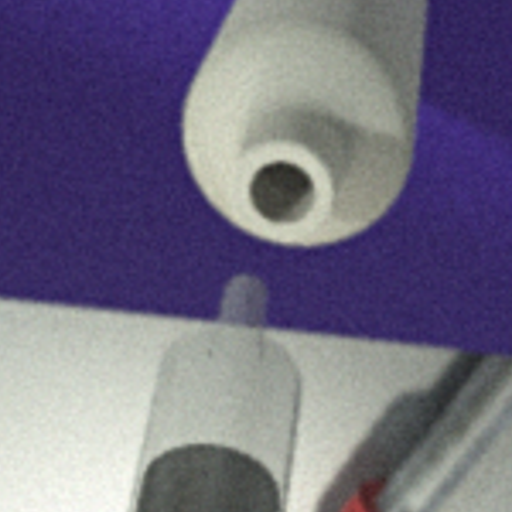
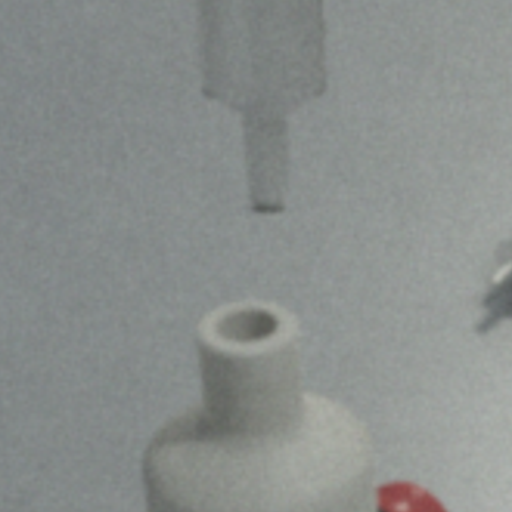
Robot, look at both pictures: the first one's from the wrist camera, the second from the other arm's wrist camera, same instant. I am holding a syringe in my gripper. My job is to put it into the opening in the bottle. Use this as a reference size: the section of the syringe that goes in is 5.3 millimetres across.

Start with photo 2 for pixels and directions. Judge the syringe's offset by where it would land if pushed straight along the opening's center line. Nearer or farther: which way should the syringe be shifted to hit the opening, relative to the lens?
Nearer
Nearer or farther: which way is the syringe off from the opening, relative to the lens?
Farther
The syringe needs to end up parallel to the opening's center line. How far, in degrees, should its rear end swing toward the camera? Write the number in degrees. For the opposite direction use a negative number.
+15
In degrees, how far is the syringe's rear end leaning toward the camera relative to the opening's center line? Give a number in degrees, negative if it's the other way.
-15
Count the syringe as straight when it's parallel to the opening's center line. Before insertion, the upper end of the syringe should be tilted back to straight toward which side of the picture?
Left
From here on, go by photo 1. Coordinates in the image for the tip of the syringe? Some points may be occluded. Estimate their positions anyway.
[246, 290]
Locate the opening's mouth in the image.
[282, 192]
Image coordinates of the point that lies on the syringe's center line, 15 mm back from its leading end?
[229, 385]
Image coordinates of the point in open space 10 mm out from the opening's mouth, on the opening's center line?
[272, 225]
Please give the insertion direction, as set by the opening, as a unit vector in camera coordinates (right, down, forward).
[0.01, -0.50, 0.86]
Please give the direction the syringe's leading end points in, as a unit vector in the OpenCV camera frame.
[0.02, -0.72, 0.70]
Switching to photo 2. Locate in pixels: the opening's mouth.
[246, 325]
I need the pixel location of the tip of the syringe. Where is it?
[268, 208]
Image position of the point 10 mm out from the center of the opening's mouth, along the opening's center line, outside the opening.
[240, 253]
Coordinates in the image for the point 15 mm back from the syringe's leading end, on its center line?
[263, 83]
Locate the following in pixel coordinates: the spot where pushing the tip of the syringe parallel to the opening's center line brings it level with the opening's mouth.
[275, 296]
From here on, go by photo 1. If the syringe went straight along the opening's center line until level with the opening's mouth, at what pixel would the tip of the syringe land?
[259, 246]
